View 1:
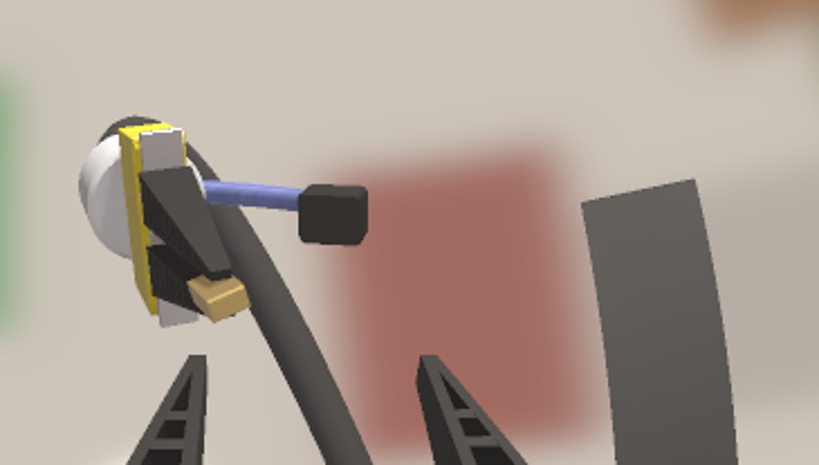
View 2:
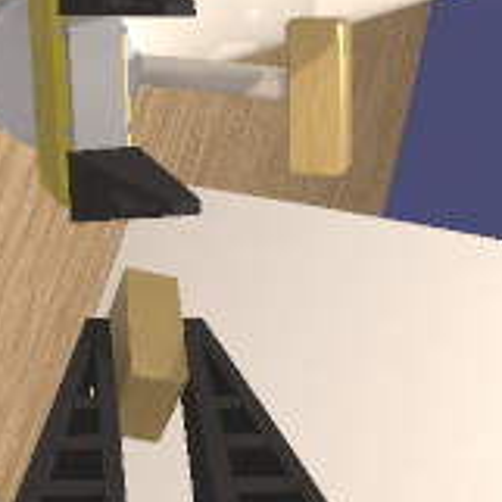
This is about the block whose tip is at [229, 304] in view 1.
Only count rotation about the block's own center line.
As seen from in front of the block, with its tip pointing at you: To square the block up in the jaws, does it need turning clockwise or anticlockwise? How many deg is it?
Clockwise, 13.9°
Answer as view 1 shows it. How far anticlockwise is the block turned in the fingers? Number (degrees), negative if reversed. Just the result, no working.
+13.9
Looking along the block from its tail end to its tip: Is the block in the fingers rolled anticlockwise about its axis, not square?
No
